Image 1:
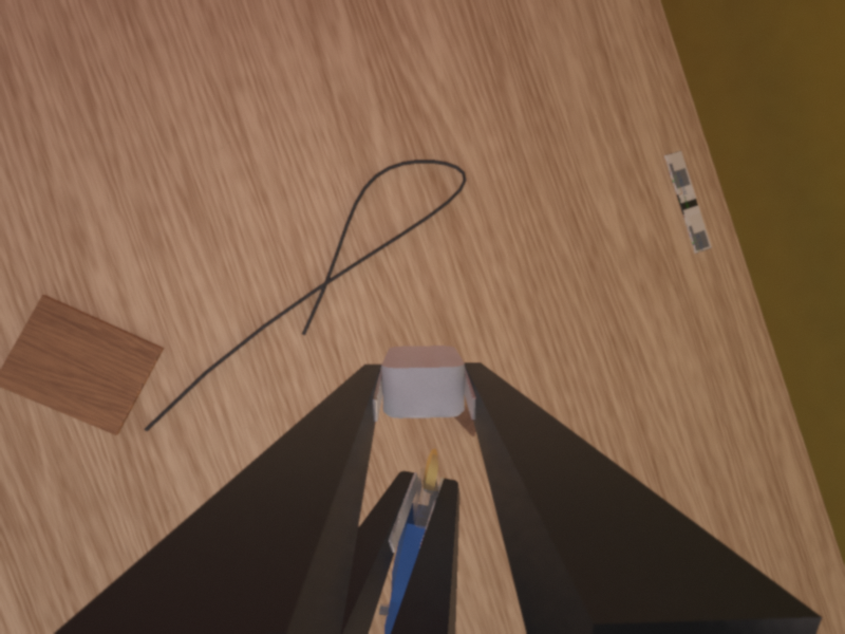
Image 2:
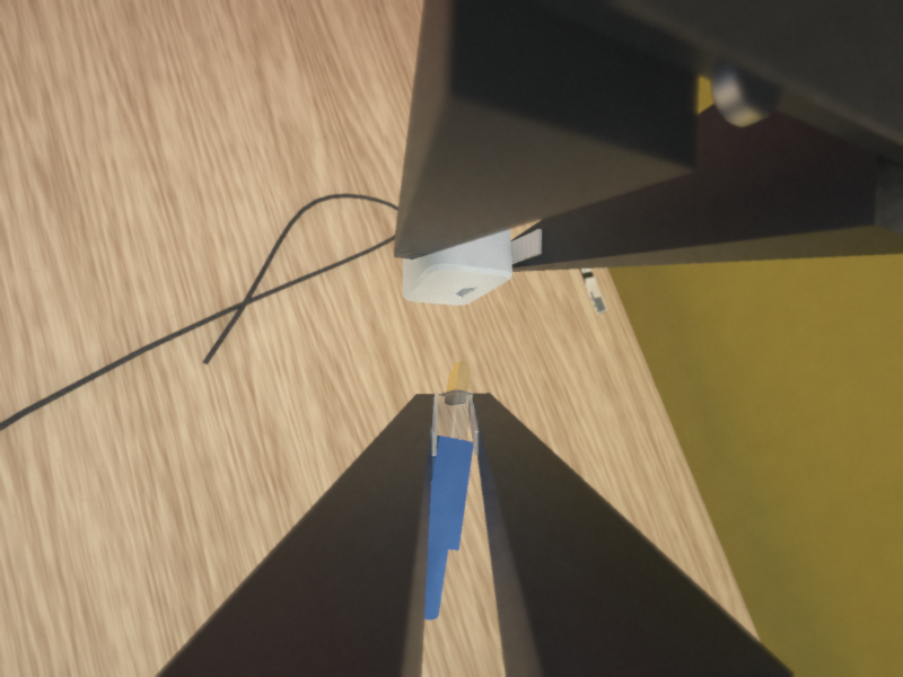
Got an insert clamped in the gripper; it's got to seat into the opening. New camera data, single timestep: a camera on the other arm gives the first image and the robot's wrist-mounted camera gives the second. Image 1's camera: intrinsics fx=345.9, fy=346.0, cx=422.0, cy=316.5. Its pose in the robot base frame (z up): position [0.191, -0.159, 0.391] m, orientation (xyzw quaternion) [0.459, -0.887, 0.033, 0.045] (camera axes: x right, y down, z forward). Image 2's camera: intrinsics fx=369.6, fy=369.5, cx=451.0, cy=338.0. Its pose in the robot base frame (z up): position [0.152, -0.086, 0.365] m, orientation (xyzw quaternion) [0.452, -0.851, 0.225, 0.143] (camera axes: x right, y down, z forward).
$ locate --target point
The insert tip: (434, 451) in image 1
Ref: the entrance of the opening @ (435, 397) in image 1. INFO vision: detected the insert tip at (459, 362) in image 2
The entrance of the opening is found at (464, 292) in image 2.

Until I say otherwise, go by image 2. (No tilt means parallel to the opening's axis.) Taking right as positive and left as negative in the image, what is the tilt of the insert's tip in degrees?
10°
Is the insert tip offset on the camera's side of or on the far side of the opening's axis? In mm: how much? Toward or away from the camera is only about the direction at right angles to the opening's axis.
Far side, 4.0 mm
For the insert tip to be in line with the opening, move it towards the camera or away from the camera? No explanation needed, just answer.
Towards
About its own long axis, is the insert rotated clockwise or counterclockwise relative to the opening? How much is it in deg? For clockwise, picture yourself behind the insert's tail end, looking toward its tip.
Clockwise, 2 degrees
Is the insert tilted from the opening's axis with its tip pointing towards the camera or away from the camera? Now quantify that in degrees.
Away, 10 degrees
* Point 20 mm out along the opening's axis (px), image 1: (435, 450)
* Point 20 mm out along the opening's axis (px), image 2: (465, 353)
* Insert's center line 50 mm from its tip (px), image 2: (432, 529)
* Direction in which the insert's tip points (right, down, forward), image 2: [0.16, -0.93, 0.32]
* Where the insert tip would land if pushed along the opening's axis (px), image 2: (458, 296)
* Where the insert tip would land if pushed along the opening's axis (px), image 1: (434, 393)
